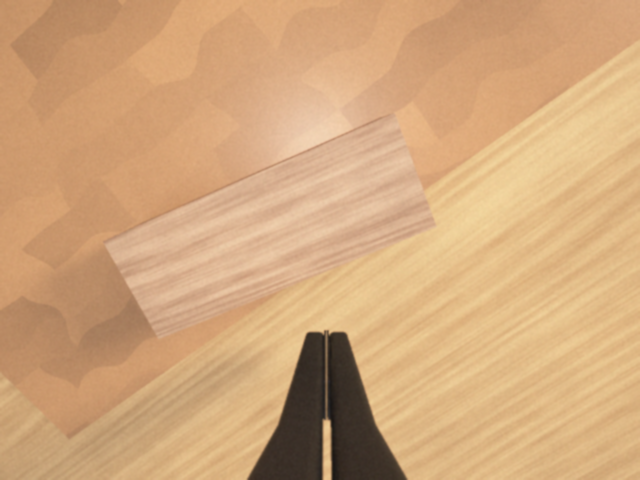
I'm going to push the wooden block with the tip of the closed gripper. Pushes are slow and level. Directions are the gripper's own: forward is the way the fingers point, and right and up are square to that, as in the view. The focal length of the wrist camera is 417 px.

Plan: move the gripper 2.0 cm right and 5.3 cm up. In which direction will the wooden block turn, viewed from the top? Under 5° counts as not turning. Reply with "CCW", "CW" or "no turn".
CCW

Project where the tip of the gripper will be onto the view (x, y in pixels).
[383, 207]

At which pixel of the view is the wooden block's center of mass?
[274, 223]
